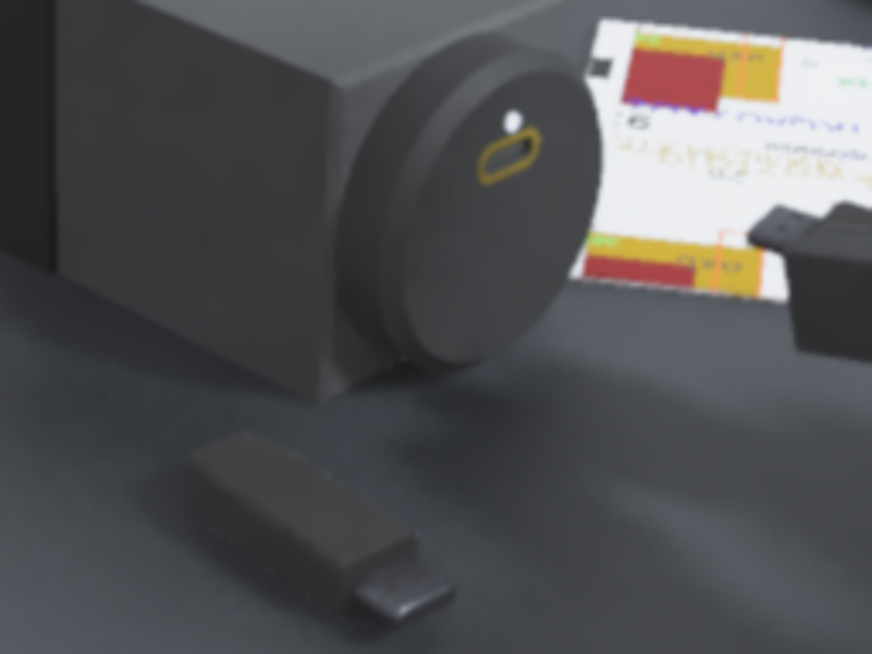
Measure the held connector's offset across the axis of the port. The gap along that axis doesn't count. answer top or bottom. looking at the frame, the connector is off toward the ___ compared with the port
top
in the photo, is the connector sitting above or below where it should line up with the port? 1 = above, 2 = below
1
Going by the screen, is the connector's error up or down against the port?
The error is up on the screen.
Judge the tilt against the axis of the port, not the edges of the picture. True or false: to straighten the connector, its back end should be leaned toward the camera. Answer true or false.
true
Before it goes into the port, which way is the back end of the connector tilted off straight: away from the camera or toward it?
The back end is tilted 8° away from the camera.
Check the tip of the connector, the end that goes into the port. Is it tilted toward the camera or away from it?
Toward the camera
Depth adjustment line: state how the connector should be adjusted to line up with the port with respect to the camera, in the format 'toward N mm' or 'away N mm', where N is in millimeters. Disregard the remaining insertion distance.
toward 1.4 mm
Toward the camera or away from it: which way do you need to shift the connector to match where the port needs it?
Toward
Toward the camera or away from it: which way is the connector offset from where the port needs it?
Away
